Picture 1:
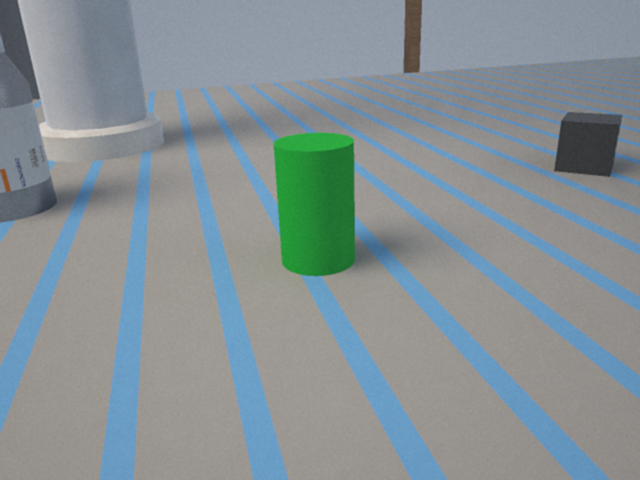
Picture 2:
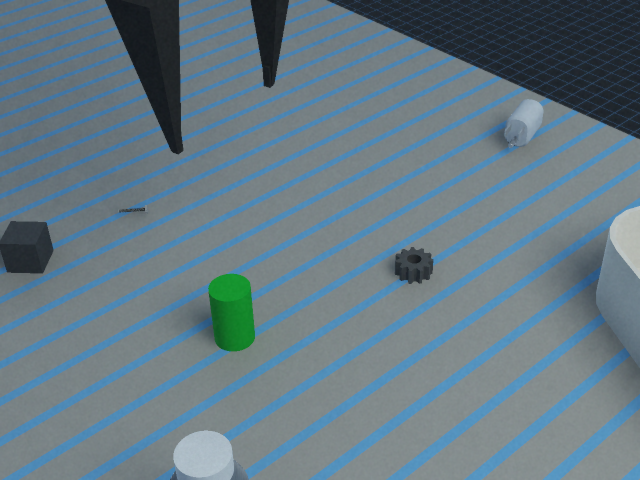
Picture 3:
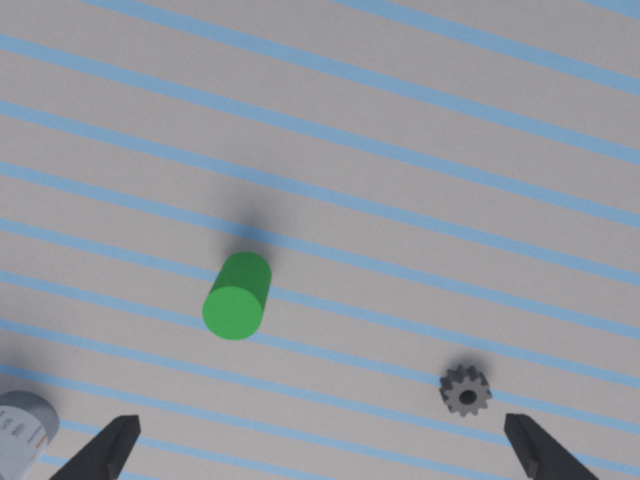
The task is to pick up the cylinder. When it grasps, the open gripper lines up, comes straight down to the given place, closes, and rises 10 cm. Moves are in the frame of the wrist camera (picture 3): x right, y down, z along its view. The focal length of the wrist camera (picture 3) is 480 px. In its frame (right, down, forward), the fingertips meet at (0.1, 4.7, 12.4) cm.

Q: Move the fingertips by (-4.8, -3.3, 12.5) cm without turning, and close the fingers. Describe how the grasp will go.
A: It slips out as the fingers close.

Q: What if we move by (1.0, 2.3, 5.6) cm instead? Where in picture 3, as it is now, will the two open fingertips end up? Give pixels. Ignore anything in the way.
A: (222, 425) and (472, 424)

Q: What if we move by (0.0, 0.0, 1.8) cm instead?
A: (163, 399) and (480, 398)
